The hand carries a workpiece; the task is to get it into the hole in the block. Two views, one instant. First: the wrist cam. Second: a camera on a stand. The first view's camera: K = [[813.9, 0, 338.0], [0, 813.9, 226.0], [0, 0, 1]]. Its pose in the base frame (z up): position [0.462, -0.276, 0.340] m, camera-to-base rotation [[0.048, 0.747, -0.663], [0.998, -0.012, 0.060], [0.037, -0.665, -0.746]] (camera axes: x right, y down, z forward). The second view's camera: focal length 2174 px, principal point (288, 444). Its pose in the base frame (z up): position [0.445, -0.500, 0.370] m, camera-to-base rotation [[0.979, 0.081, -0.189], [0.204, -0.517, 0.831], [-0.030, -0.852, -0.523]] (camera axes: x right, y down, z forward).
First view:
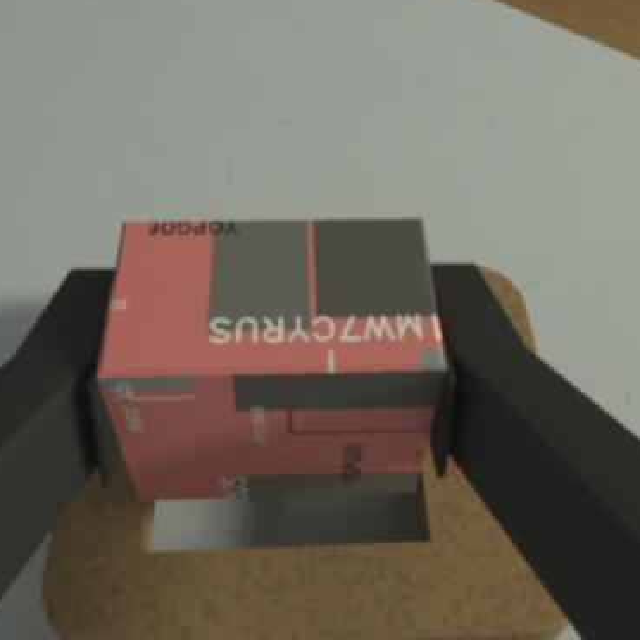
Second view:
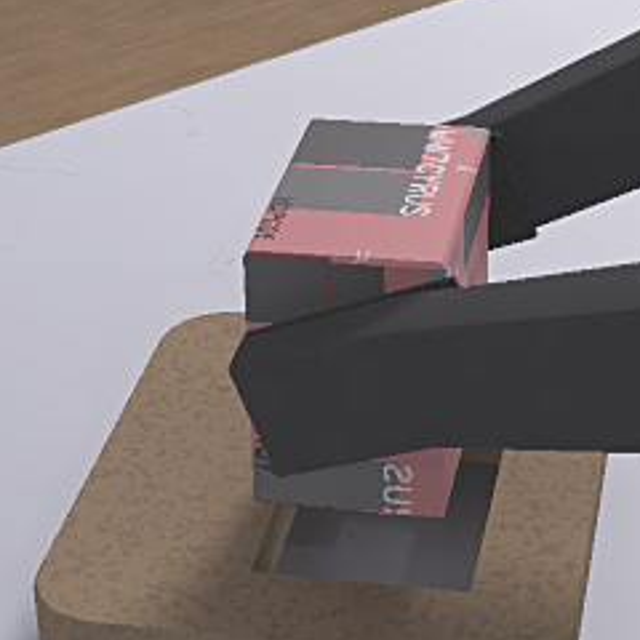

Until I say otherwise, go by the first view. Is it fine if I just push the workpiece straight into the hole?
Not yet. Shift the workpiece 1.4 mm closer to the camera. Then guide it straight in.
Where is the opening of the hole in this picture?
(286, 460)
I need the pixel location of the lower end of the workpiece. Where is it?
(278, 424)
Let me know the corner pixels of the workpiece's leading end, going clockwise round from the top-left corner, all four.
(160, 365), (395, 360), (410, 490), (145, 498)
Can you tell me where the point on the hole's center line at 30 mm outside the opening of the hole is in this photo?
(283, 351)
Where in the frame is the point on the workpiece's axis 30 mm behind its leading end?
(274, 300)
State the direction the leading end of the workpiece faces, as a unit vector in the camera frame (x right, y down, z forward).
[-0.04, 0.67, 0.75]
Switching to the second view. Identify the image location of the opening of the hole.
(388, 488)
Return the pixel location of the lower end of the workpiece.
(375, 429)
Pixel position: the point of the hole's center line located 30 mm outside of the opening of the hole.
(386, 270)
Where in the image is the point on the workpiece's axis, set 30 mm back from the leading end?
(373, 204)
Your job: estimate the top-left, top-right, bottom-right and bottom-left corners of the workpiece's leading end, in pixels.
(319, 352), (480, 364), (439, 518), (260, 502)
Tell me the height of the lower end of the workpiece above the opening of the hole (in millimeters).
8.9 mm
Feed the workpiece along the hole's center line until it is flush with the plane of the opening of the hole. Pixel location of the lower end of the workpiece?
(376, 491)
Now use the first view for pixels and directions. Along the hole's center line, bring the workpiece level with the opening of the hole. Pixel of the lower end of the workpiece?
(279, 452)
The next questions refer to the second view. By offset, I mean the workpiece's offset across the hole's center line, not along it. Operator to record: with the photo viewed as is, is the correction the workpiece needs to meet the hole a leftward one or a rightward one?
Rightward
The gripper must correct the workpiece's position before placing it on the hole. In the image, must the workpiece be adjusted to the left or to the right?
To the right
